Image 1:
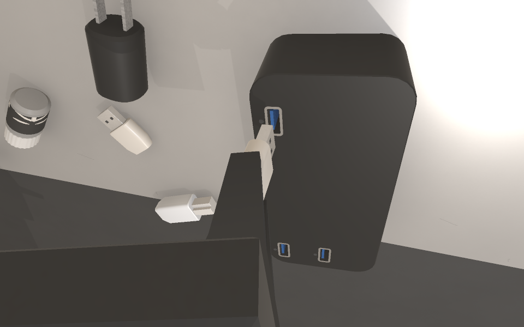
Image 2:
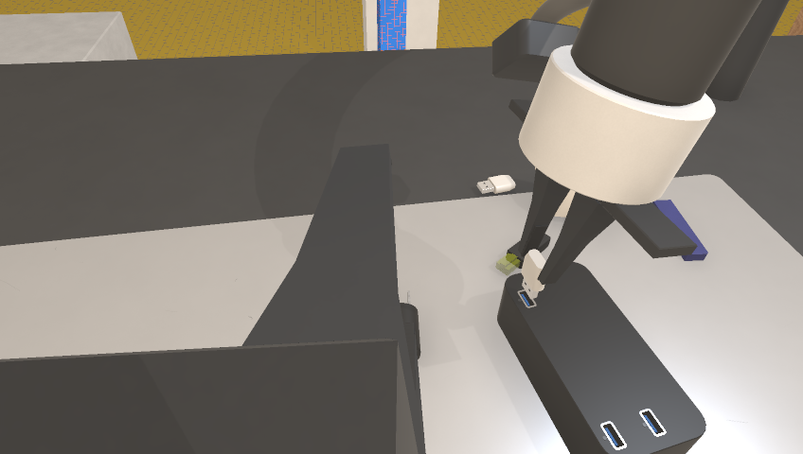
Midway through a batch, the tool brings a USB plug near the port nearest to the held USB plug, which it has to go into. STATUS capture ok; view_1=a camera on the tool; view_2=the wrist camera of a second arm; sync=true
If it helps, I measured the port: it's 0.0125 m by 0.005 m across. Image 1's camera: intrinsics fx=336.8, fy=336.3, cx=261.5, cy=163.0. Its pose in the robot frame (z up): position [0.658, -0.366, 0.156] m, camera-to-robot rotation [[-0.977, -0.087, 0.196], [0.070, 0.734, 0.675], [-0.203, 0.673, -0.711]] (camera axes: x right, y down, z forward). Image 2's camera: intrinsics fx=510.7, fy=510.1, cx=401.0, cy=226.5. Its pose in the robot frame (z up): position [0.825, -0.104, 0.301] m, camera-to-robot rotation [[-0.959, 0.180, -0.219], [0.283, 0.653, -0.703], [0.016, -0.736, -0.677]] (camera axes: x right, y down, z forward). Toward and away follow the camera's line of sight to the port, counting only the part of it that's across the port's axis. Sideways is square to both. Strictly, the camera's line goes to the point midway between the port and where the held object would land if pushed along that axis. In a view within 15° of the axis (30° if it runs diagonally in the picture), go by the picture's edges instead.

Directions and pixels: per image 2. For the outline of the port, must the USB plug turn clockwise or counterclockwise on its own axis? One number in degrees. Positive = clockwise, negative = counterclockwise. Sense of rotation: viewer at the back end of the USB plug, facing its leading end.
0.9
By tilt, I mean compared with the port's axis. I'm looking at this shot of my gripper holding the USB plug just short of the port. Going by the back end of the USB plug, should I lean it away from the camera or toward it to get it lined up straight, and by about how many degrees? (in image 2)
Away from the camera, 5.2°
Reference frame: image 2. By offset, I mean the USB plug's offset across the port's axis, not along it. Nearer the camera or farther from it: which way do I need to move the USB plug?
Farther from it.
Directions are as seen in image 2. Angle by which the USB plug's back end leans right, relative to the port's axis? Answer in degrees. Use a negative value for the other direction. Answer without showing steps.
-0.4
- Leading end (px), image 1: [268, 135]
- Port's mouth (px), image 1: [273, 121]
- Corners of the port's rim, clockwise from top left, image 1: [266, 108], [279, 109], [280, 133], [269, 133]
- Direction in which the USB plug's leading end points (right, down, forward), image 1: [0.26, -0.71, 0.65]
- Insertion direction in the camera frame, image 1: [0.20, -0.67, 0.71]
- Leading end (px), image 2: [529, 291]
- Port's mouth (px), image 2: [526, 298]
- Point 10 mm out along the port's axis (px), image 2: [529, 288]
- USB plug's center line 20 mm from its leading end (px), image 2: [534, 272]
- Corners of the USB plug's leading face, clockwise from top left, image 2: [521, 284], [527, 283], [537, 297], [530, 299]
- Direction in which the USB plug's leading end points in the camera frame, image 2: [0.02, 0.68, 0.73]
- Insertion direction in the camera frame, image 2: [-0.02, 0.74, 0.68]
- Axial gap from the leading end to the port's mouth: 0.9 cm
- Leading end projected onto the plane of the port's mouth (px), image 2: [526, 299]
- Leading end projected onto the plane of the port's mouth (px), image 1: [272, 123]
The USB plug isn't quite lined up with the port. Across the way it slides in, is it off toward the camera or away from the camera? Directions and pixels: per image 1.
away
